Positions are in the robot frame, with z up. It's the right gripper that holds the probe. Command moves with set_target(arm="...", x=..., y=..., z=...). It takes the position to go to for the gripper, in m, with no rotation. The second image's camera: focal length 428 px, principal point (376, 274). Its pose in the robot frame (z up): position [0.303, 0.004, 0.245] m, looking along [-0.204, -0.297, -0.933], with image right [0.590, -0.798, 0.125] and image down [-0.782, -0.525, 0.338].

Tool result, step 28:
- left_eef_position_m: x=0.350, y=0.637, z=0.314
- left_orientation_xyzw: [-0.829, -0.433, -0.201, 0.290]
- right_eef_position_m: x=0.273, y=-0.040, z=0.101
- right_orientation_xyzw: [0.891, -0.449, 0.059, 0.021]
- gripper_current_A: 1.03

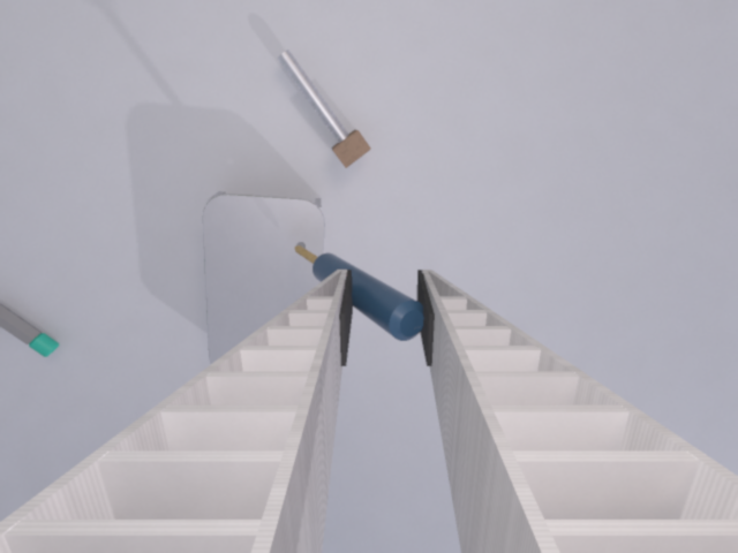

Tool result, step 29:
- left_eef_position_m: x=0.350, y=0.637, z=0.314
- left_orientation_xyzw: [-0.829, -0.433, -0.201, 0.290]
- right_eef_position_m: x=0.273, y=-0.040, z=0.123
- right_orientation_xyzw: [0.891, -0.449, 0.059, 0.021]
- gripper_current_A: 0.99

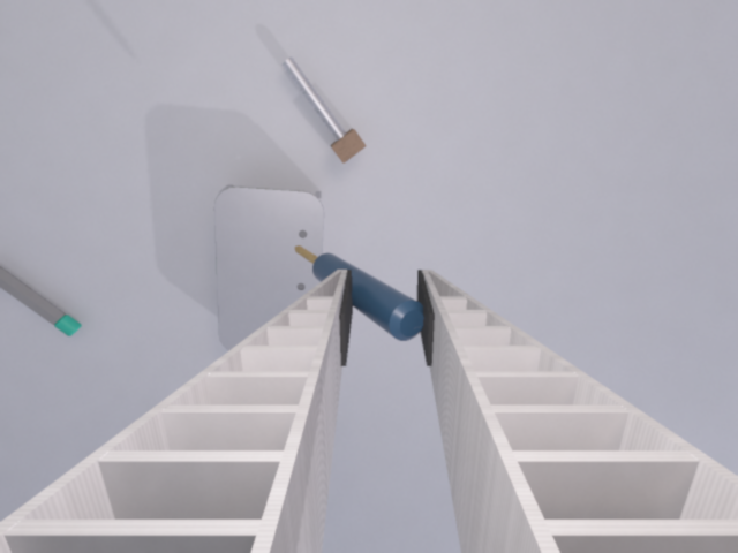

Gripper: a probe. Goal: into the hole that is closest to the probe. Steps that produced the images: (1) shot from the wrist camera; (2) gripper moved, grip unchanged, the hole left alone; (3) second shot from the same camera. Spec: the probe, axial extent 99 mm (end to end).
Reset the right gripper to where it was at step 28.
set_target(arm="right", x=0.273, y=-0.040, z=0.101)

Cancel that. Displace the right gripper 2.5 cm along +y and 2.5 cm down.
set_target(arm="right", x=0.273, y=-0.015, z=0.098)
